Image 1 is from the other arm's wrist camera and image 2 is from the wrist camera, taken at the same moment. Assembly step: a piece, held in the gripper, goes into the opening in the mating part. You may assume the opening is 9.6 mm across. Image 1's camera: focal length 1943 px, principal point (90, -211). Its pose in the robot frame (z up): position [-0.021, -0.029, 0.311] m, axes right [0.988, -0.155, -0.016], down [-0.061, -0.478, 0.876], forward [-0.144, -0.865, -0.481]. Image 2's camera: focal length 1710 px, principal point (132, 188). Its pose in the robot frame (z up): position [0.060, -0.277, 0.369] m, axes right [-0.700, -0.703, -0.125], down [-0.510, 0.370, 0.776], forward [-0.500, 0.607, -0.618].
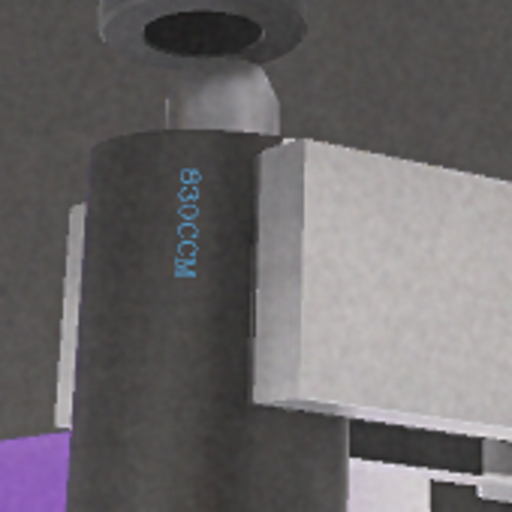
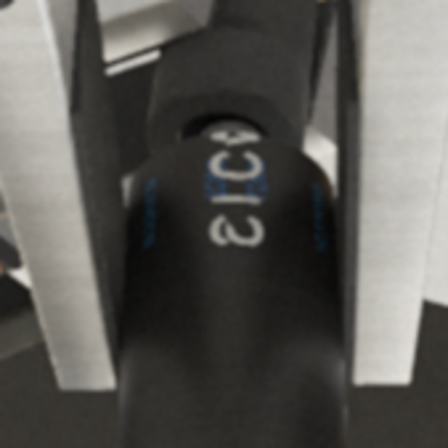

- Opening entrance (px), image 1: (202, 35)
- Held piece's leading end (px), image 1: (223, 68)
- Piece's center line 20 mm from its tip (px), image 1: (213, 320)
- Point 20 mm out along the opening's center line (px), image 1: (204, 281)
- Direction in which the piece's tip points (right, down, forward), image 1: [0.07, -0.91, 0.41]
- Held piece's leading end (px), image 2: (230, 141)
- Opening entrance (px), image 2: (224, 143)
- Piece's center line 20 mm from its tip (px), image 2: (231, 299)
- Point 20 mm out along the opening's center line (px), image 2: (205, 298)
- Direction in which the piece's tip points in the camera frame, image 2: [0.03, -0.78, 0.63]
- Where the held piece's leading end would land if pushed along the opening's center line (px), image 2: (232, 126)
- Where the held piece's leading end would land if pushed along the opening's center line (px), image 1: (223, 45)
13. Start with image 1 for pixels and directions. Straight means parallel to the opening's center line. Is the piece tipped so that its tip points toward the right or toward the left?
Its tip points toward the right.
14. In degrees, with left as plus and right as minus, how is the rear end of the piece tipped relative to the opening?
+2.9°
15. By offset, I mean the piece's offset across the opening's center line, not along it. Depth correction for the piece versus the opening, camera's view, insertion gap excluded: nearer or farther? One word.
nearer
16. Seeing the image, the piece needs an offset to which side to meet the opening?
The left
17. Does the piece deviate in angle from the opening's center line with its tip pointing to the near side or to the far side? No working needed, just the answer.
Near side
